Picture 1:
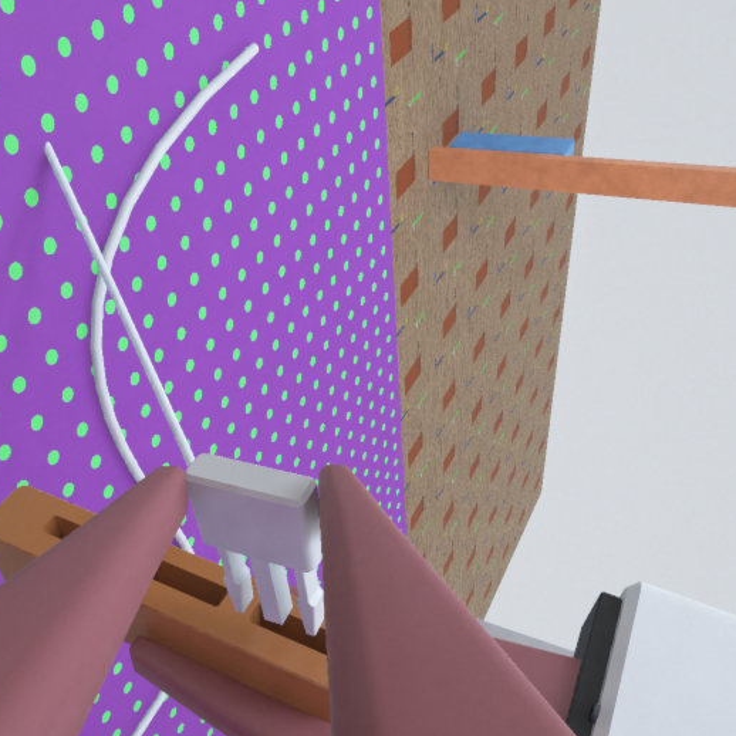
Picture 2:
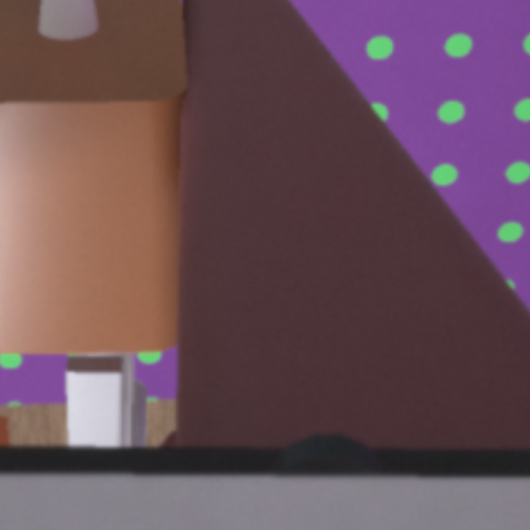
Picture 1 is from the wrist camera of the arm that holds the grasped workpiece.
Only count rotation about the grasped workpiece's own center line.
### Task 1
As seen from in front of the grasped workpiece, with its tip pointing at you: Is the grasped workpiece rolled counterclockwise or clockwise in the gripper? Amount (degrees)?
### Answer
Counterclockwise, 25°
